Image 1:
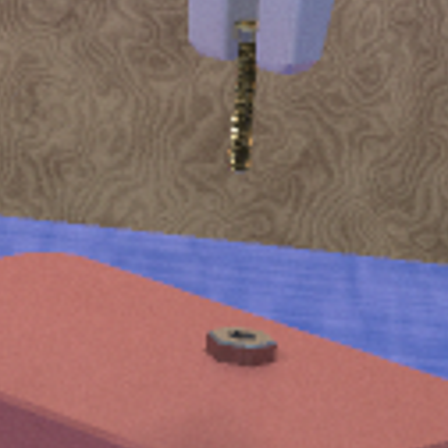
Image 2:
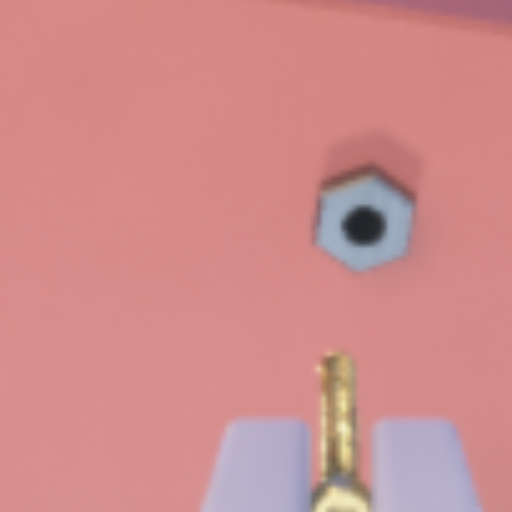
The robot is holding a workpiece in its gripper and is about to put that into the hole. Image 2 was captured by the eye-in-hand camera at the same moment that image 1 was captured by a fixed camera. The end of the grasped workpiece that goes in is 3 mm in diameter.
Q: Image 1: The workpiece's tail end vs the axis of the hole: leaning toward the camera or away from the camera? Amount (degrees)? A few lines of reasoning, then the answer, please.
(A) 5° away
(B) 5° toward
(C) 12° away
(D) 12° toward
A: If it were straight, the workpiece would be seen about 76° from end-on
It's seen about 71° from end-on
Its tail end leans 76 - 71 = 5° toward the camera, so its tip points away from the camera
Answer: B
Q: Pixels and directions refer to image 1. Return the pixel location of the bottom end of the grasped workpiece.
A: (239, 169)
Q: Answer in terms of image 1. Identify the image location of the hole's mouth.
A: (242, 335)
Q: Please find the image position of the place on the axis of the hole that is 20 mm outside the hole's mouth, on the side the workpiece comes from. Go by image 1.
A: (257, 199)
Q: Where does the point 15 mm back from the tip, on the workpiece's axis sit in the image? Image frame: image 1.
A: (246, 67)
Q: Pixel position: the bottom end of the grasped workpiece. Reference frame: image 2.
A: (338, 365)
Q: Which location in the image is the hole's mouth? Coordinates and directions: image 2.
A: (364, 226)
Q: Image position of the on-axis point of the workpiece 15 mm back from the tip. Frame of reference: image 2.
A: (340, 468)
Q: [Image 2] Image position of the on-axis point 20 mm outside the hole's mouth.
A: (366, 321)
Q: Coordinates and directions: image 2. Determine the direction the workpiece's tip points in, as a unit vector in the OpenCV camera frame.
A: [-0.01, -0.49, 0.87]
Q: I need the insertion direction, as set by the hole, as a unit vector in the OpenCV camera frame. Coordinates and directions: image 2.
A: [0.00, -0.41, 0.91]
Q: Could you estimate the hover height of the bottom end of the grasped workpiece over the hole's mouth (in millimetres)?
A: 24.2 mm
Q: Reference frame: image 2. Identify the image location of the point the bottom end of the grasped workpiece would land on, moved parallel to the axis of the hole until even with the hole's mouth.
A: (338, 247)
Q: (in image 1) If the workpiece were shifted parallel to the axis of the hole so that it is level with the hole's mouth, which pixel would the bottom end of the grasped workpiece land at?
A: (220, 334)
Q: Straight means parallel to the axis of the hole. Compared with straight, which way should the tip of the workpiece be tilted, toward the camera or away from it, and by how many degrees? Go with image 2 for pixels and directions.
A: Away from the camera, 5°
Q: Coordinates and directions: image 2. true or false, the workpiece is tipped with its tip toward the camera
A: true
